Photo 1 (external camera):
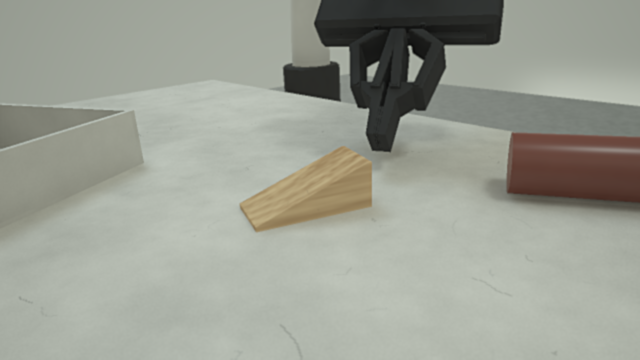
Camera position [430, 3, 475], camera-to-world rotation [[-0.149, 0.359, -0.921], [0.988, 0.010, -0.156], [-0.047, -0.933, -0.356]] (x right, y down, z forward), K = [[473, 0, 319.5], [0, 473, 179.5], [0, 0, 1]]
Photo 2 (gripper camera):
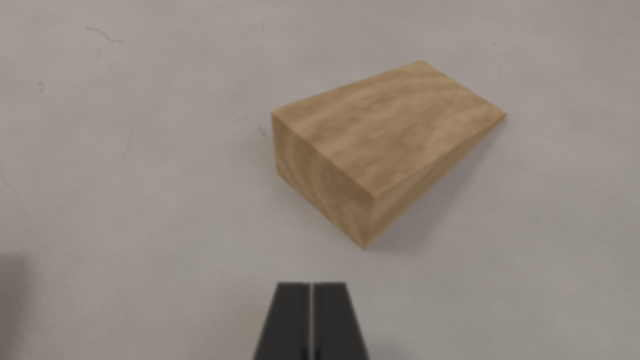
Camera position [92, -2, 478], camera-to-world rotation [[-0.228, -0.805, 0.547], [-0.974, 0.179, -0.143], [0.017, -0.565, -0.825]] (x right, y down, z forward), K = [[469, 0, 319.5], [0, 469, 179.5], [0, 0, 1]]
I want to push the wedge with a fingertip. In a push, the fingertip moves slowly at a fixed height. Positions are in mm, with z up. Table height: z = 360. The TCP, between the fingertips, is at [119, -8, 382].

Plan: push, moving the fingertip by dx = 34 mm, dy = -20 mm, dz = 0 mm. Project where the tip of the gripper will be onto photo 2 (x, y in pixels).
[362, 181]

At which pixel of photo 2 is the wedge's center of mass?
[380, 142]

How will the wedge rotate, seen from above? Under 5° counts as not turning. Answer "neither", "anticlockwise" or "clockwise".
neither

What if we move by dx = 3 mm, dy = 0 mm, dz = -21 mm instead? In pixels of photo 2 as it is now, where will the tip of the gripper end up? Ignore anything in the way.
[308, 346]
